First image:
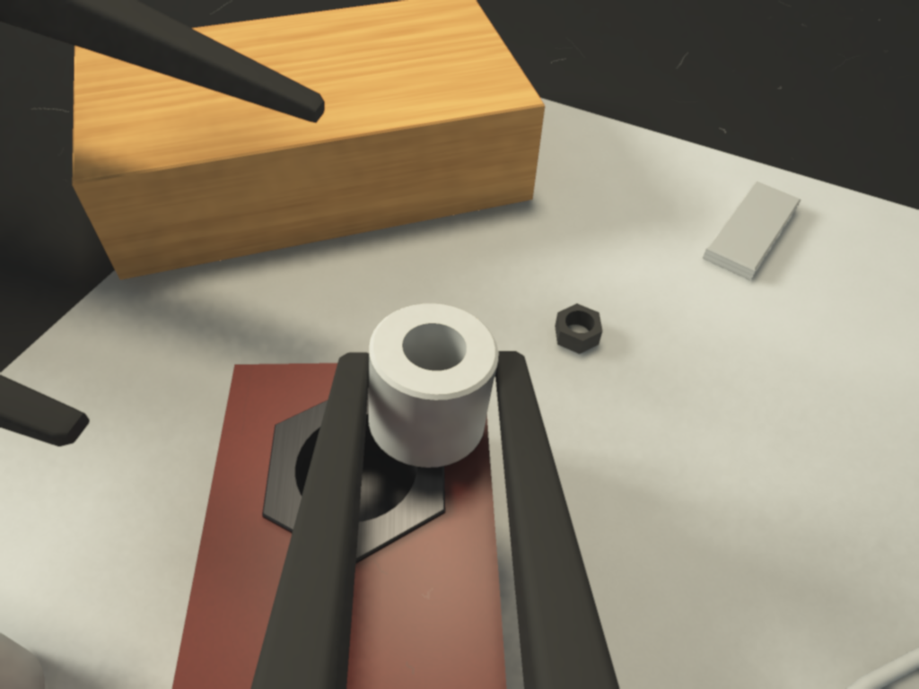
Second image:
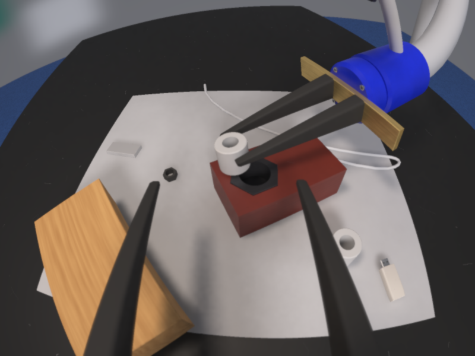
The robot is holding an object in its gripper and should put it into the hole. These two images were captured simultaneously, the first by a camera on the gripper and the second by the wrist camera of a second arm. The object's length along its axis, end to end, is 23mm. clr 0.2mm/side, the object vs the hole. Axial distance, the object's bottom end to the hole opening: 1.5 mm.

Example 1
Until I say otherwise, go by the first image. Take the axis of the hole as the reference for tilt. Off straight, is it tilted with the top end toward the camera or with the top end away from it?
Top away

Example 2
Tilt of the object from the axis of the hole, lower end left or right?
Left

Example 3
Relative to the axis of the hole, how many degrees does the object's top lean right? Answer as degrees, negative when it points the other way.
5

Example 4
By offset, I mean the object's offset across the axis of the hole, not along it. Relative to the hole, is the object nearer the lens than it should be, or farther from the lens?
Farther

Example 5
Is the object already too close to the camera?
No
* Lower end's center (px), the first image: [427, 417]
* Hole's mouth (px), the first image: [356, 465]
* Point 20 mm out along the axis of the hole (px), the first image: [347, 414]
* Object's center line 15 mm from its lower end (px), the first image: [431, 374]
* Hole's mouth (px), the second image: [254, 173]
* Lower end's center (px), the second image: [234, 163]
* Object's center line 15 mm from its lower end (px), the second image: [232, 150]
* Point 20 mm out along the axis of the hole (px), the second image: [254, 155]
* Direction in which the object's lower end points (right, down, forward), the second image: [0.14, 0.66, 0.74]
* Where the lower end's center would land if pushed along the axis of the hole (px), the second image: [234, 165]
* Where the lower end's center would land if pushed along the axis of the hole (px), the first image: [427, 421]

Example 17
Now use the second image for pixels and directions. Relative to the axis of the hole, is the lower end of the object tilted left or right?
Right

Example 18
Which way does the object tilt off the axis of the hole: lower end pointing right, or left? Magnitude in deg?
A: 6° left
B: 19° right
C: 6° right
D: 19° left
C
